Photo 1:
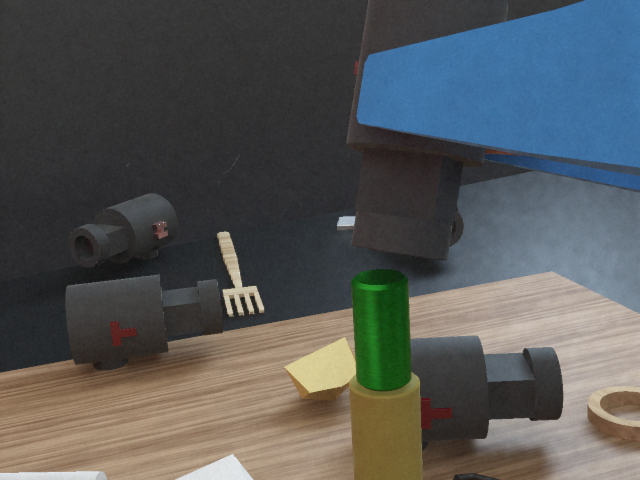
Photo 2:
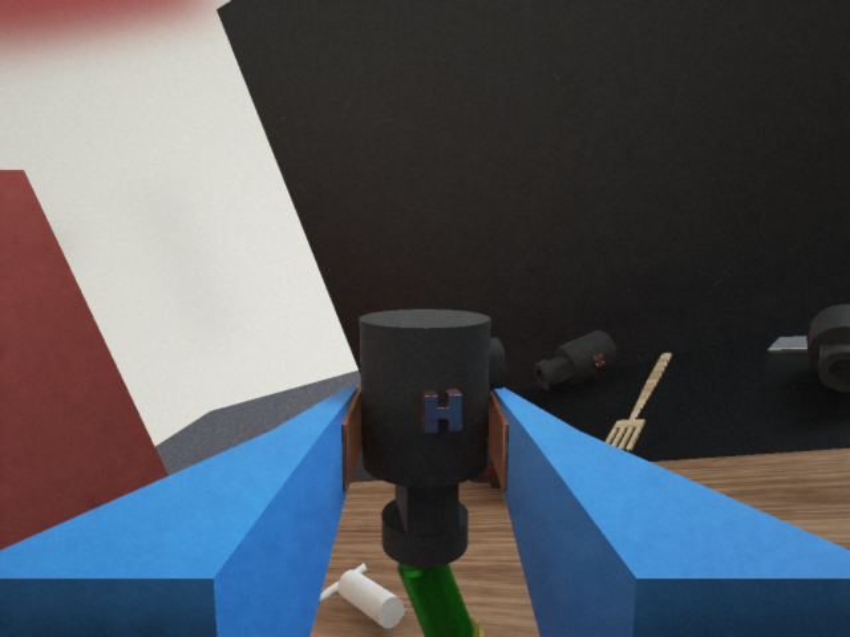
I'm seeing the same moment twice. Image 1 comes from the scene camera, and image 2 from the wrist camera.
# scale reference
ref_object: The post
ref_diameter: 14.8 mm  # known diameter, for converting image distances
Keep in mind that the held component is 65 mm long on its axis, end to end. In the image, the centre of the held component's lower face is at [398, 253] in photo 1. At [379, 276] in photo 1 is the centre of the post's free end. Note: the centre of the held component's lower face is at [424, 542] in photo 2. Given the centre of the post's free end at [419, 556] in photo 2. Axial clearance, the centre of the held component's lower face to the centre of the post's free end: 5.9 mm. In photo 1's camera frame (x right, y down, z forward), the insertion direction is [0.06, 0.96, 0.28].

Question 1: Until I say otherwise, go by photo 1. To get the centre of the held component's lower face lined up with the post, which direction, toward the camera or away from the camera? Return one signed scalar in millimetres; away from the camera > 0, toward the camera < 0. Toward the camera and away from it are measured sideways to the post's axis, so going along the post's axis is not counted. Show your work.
Photo 1: leading end at [398, 253], post at [379, 276]
Photo 2: leading end at [424, 542], post at [419, 556]
Let g be the gap along the axis, d the offset away from photo 1's camera, and s the offset to the right in photo 1
s ≈ 5.2 mm
In photo 1 it looks 5.8 mm out along the axis: 0.95 g + 0.33 d = 5.8
In photo 2 it looks 3.0 mm across the axis (right is positive): 0.9 d + 0.43 s = 3.0
Solving: g = 5.8 mm, d = 0.8 mm
Answer: -0.8
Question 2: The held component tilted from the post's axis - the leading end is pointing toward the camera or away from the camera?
Toward
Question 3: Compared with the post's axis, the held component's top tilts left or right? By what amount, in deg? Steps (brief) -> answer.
Leading end at [398, 253]
50 mm back along its center line: [429, 59]
If it were straight, that would be at [391, 54]
The difference has a component of 39.6 px right
At about 4.07 px/mm, that's 39.6 / 4.07 = 9.7 mm
Its top leans asin(9.7 / 50) = 11° that way, so its leading end points left
Answer: 11° right
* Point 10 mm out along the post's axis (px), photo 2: [407, 527]
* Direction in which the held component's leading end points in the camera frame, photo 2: [0.00, 0.99, 0.14]
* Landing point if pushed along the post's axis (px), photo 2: [431, 559]
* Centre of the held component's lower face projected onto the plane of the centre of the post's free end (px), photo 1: [399, 275]
